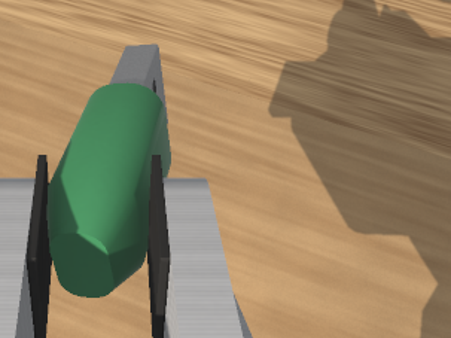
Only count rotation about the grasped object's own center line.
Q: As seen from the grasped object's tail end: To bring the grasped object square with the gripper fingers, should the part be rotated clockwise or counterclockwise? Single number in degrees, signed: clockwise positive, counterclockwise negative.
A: +10
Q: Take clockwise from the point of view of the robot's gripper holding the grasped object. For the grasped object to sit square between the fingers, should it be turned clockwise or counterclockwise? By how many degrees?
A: Clockwise, 10°
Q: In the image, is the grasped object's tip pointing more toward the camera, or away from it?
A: Away
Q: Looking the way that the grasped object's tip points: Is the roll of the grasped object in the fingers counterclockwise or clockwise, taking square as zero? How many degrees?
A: Counterclockwise, 10°
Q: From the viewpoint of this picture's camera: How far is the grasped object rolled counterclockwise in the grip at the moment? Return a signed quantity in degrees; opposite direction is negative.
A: +10
